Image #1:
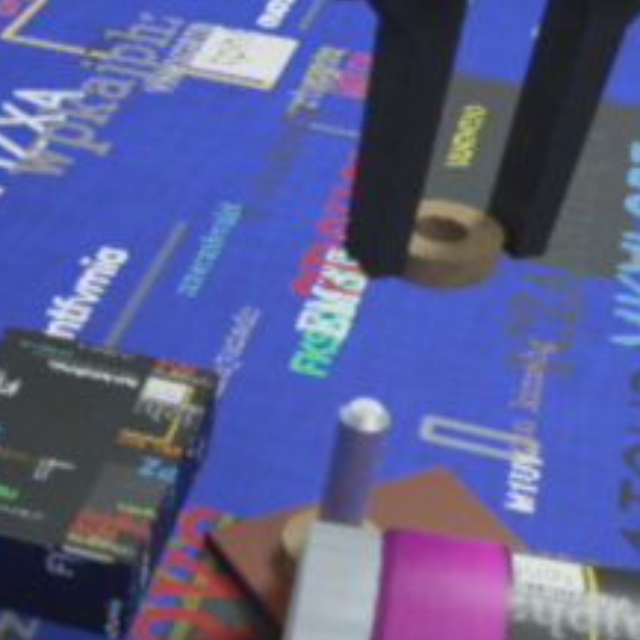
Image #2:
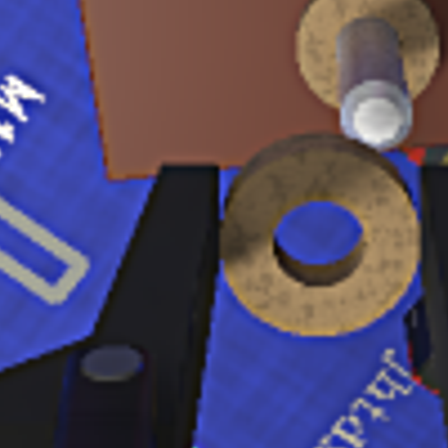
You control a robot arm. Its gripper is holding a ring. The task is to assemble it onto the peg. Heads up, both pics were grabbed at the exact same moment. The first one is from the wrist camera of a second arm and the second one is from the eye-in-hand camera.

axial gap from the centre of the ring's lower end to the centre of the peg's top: 29.6 mm
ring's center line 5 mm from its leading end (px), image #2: (319, 241)
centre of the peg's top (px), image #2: (377, 120)
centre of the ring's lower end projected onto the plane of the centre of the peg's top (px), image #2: (317, 133)
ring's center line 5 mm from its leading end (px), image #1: (439, 233)
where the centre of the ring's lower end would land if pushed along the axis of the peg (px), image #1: (398, 397)
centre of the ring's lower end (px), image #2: (318, 222)
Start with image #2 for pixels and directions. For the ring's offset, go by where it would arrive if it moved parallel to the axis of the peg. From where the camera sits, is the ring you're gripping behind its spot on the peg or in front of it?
Behind
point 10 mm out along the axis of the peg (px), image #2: (380, 147)
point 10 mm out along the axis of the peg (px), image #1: (377, 364)
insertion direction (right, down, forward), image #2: [0.00, -0.22, 0.97]
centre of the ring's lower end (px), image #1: (434, 259)
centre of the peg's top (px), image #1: (366, 408)
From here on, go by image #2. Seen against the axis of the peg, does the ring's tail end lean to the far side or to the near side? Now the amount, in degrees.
1.0 deg to the far side
